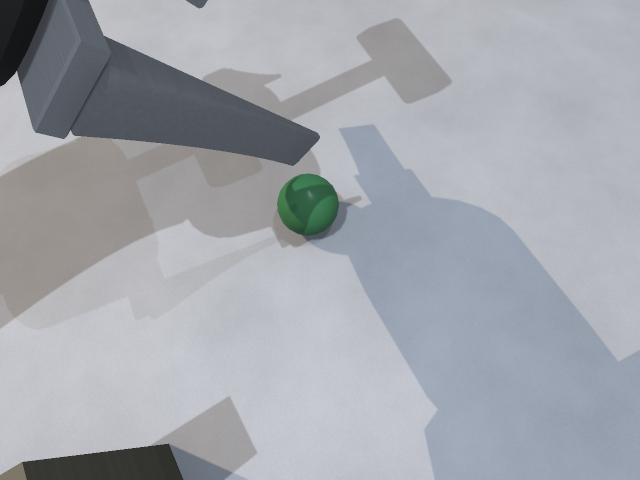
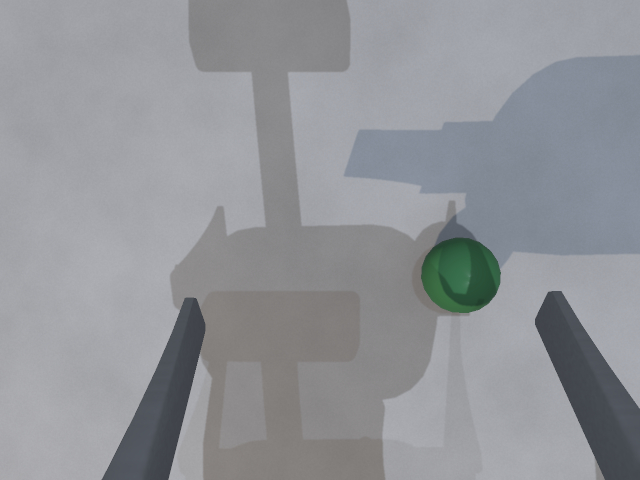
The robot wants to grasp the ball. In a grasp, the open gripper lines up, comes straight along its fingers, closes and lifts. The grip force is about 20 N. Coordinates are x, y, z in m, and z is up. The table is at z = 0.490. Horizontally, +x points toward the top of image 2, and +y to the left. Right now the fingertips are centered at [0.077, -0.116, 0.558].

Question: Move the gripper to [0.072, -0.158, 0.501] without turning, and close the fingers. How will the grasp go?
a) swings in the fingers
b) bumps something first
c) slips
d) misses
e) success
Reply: e
